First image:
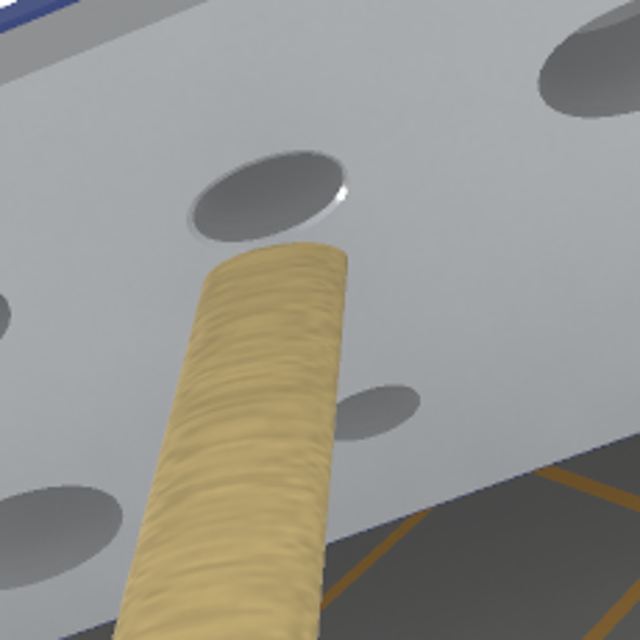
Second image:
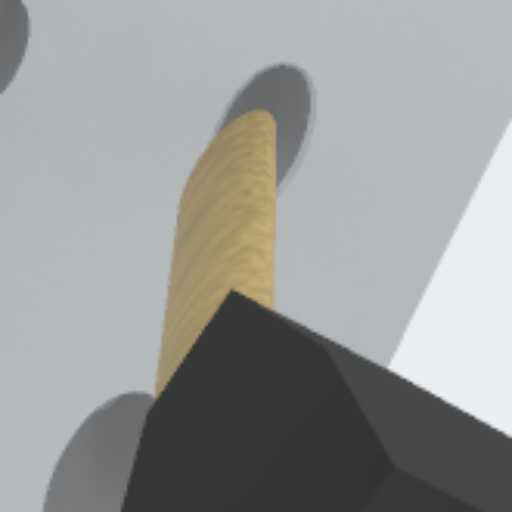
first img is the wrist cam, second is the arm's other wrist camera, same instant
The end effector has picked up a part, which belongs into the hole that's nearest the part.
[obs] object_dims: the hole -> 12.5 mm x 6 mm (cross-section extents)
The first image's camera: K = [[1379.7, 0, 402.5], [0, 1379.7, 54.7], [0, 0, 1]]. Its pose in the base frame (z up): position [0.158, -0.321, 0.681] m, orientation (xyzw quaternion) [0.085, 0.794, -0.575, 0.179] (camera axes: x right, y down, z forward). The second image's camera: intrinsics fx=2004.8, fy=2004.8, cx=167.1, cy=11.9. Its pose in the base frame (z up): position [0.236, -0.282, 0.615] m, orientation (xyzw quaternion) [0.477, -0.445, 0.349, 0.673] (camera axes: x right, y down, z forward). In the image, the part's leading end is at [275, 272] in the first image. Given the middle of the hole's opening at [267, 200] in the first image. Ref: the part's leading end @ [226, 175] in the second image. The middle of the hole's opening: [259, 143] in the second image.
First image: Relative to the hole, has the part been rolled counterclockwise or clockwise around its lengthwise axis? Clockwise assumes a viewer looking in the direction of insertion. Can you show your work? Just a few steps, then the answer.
Across its tip, its midline runs from [205, 286] to [345, 257]
Matched to the hole, that would run from [209, 295] to [342, 248]
So it's rolled about 9° clockwise
Final answer: Clockwise
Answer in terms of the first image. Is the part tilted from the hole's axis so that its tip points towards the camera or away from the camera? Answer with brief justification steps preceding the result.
Tip at [275, 272]
30 mm back along its center line: [223, 579]
If it were straight, that would be at [226, 528]
The difference has a component of 52.0 px away from the camera
At about 16.14 px/mm, that's 52.0 / 16.14 = 3.2 mm
Its back end leans asin(3.2 / 30) = 6° that way, so its tip points towards the camera
Final answer: Towards
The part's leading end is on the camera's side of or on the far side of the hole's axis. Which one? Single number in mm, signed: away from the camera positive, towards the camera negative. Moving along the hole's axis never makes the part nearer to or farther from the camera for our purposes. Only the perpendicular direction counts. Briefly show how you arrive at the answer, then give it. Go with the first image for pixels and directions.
The first image: tip at [275, 272], hole at [267, 200]
The second image: tip at [226, 175], hole at [259, 143]
Let g be the gap along the axis, d the offset away from the first image's camera, and s the offset to the right in the first image
s ≈ 1.7 mm
In the first image it looks 5.0 mm out along the axis: 0.4 g + 0.91 d - 0.02 s = 5.0
In the second image it looks 1.9 mm out along the axis: 0.43 g - 0.81 d + 0.39 s = 1.9
Solving: g = 7.3 mm, d = 2.3 mm
Final answer: +2.3
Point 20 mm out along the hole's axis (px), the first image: [238, 325]
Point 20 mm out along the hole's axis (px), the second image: [277, 280]
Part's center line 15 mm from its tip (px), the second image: [220, 266]
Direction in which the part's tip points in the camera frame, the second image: [0.06, -0.29, 0.95]
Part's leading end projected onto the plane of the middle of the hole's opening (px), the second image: [222, 131]
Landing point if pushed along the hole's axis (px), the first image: [283, 231]
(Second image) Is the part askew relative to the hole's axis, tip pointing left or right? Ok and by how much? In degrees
Right, 3°
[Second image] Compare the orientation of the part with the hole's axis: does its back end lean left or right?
Left
